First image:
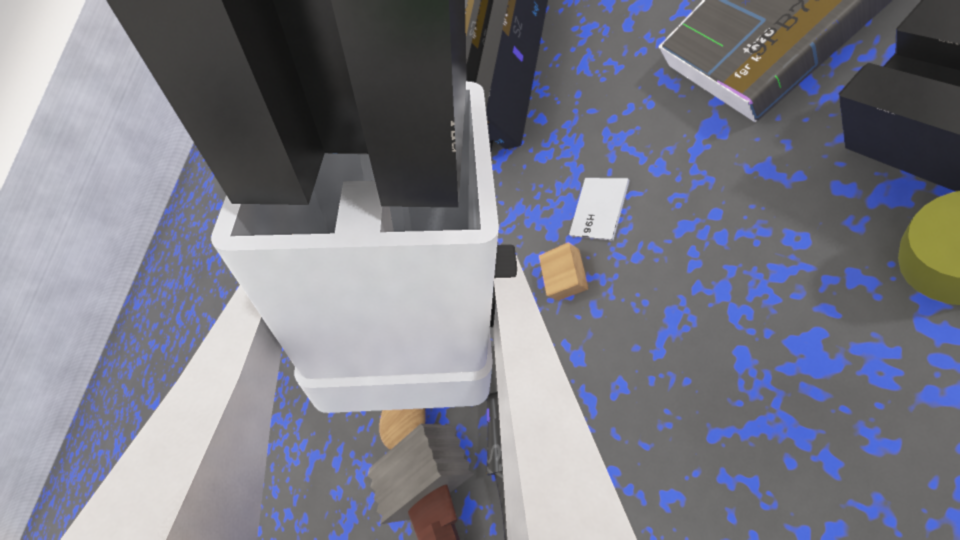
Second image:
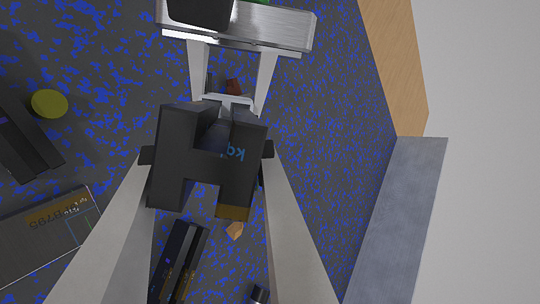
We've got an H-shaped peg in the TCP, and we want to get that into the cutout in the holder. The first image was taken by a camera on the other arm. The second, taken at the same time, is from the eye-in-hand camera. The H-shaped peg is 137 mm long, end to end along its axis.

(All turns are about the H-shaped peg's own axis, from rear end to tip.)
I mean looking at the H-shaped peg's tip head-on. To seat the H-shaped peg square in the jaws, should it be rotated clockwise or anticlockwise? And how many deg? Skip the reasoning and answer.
14.5° clockwise

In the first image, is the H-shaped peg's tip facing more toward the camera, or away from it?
Away
